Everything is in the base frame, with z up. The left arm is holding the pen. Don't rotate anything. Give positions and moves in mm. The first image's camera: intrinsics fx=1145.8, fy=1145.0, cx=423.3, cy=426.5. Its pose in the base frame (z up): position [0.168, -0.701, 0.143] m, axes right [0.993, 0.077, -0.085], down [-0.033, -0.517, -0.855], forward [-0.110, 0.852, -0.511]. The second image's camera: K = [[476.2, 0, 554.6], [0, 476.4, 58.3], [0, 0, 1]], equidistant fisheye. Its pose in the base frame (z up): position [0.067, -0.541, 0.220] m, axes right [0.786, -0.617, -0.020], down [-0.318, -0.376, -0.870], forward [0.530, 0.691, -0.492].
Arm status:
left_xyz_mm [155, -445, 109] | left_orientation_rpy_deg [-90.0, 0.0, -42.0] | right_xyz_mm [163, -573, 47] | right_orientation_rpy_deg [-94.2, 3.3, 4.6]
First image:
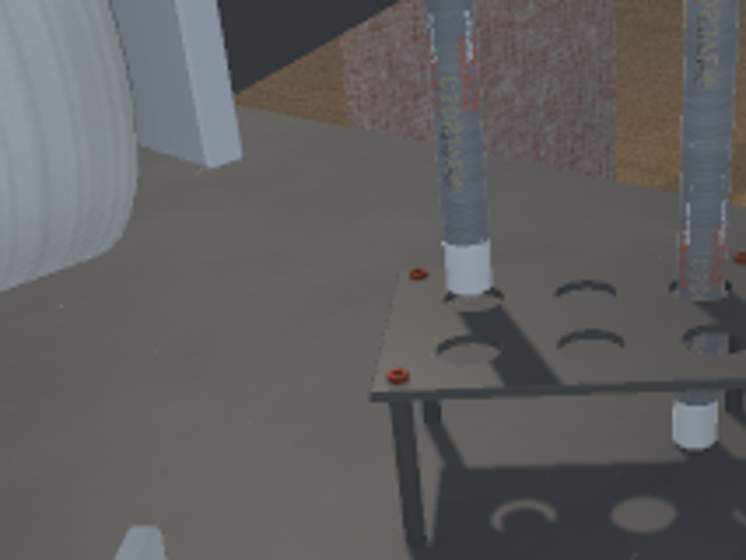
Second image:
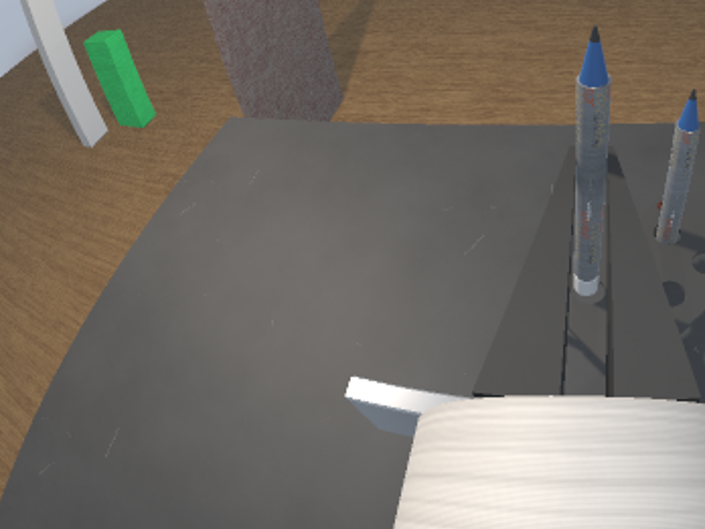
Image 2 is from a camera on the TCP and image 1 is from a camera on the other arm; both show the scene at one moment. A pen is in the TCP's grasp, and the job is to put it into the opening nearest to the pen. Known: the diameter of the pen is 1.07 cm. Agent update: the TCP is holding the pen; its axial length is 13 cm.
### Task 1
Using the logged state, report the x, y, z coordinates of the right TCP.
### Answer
[163, -573, 47]
